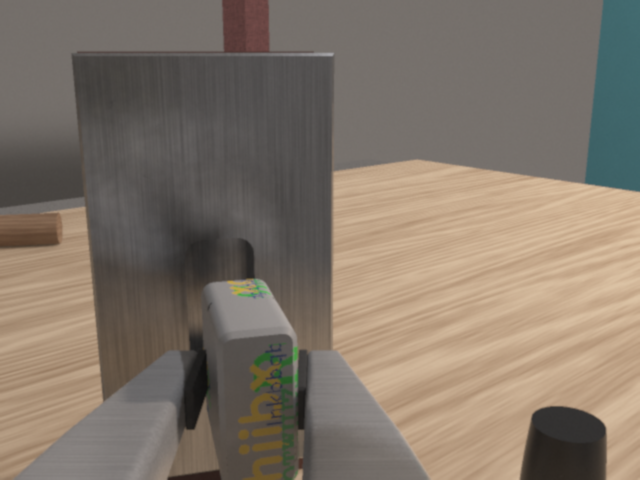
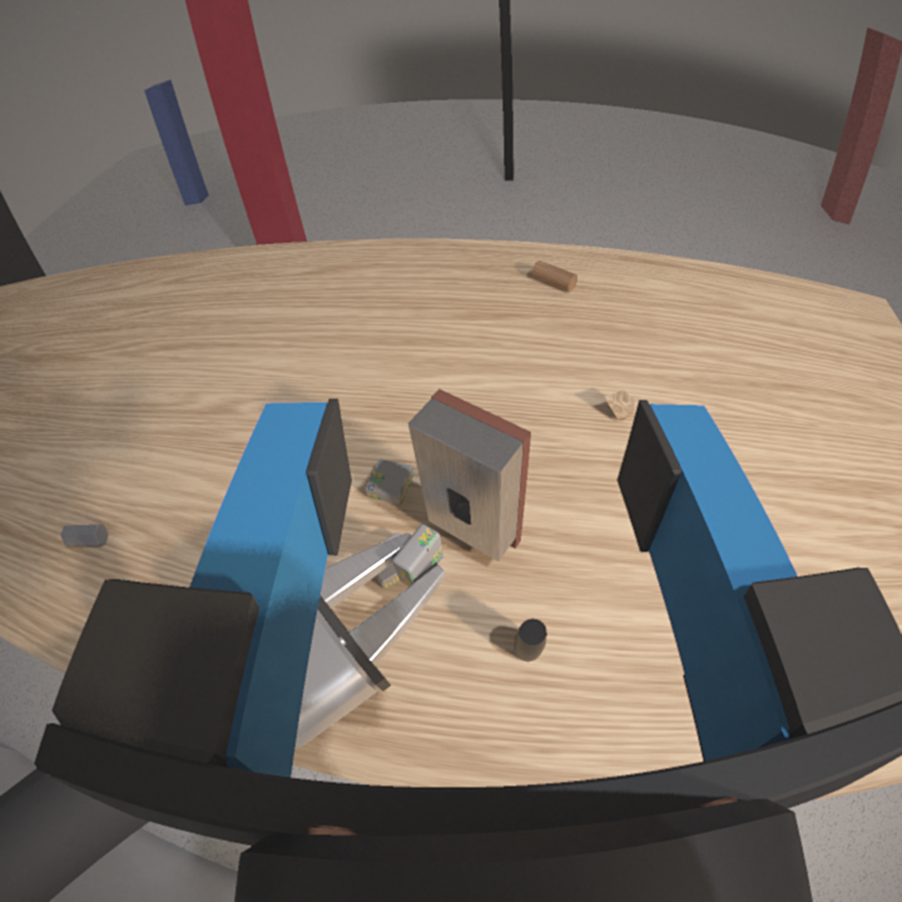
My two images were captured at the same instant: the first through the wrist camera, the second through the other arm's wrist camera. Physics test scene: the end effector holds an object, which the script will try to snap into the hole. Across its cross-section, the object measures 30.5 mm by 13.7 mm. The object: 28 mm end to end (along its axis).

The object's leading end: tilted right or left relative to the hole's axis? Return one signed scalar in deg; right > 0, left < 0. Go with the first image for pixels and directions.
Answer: 0

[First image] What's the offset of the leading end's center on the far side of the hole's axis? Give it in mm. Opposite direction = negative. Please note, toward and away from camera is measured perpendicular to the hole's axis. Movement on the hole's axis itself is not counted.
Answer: 0.1

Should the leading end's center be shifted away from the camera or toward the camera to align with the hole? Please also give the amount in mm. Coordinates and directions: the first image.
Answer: Toward, 0.1 mm

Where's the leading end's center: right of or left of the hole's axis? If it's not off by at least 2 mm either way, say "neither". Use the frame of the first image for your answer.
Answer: neither
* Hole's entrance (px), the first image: (221, 304)
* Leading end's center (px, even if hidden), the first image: (236, 348)
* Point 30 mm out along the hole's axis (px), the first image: (239, 354)
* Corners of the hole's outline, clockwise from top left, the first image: (183, 241), (253, 236), (257, 363), (190, 370)
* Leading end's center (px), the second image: (433, 540)
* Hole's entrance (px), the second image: (459, 507)
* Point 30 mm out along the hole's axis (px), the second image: (429, 544)
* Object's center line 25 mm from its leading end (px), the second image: (407, 572)
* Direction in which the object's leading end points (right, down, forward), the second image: [0.57, -0.68, 0.46]
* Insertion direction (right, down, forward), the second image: [0.57, -0.68, 0.46]
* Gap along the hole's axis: 26.5 mm
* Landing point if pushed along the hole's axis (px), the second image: (459, 507)
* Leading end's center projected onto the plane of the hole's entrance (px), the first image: (221, 305)

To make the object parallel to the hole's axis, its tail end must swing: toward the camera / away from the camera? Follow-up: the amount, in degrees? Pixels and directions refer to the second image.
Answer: 0°
